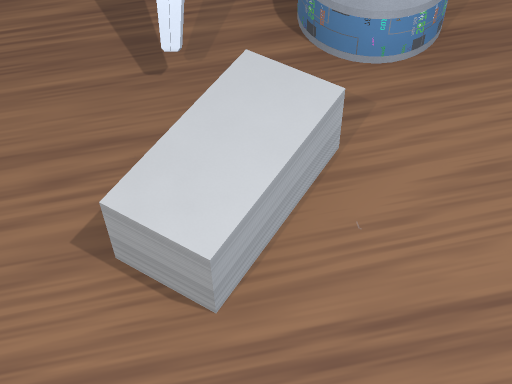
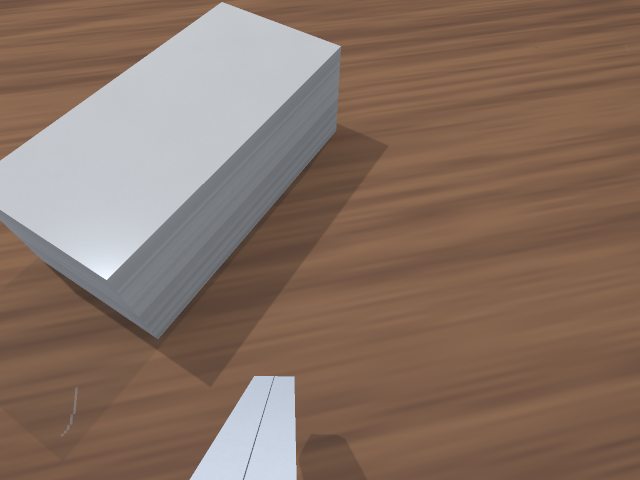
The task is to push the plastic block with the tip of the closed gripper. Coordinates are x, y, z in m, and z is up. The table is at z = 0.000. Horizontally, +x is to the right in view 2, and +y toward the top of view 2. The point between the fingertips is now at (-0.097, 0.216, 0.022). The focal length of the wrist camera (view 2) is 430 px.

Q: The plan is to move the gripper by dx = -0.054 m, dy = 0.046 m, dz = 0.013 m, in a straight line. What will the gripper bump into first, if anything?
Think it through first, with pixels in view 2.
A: Path of the gripper's tip: (274, 391) to (87, 206)
Height above the table: 0.022 m to 0.034 m
After 0.041 m, a finger hits the plastic block at (142, 264).
Answer: The plastic block
